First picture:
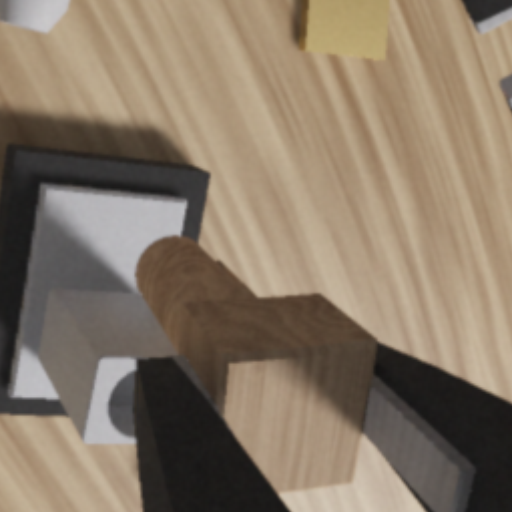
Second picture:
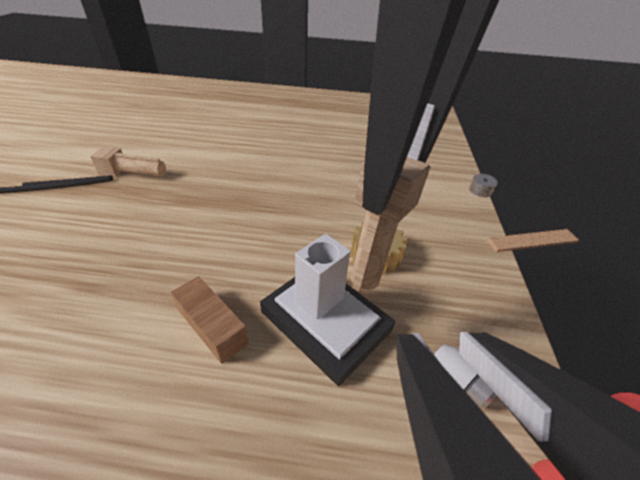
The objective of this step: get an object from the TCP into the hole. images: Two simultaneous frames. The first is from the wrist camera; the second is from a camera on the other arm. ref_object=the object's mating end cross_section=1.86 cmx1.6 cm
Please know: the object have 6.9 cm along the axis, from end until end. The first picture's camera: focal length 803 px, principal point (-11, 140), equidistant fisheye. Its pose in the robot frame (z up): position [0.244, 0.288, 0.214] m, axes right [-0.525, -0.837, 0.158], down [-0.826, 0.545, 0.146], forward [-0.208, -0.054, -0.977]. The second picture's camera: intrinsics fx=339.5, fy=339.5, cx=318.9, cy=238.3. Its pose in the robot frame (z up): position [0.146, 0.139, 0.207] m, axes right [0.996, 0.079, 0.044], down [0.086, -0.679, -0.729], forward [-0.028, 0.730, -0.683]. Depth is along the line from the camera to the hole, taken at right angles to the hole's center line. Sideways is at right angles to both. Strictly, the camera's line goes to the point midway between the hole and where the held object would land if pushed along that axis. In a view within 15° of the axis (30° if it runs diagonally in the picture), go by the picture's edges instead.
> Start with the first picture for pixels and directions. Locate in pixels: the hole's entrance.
(147, 402)
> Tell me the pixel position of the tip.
(172, 272)
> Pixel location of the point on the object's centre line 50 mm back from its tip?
(249, 369)
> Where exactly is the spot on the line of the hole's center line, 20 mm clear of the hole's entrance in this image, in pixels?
(179, 445)
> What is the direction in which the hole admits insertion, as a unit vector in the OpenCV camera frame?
[-0.16, -0.15, 0.98]
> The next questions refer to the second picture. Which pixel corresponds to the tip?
(365, 279)
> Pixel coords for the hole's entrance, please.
(323, 252)
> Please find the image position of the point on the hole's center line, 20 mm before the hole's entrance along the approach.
(325, 227)
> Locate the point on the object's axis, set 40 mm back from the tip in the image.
(382, 219)
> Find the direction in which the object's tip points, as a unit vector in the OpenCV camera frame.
[-0.12, 0.79, 0.60]
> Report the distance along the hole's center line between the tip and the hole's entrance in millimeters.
1.2 mm
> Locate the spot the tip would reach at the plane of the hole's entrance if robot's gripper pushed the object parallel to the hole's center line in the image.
(364, 280)
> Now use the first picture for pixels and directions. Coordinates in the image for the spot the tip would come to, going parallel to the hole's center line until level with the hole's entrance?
(169, 270)
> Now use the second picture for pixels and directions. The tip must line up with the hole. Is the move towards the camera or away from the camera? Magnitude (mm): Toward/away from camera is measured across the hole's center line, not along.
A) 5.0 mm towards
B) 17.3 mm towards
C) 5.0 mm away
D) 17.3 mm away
D
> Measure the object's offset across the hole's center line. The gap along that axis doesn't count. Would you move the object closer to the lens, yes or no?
No
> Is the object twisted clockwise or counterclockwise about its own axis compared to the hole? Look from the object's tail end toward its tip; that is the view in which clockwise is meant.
Counterclockwise
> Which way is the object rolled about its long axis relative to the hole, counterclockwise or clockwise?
Counterclockwise
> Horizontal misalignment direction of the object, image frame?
right
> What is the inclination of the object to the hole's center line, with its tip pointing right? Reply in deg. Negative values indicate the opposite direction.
-4
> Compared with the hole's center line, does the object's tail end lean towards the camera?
No
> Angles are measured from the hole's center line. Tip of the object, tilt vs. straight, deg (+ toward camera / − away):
7°
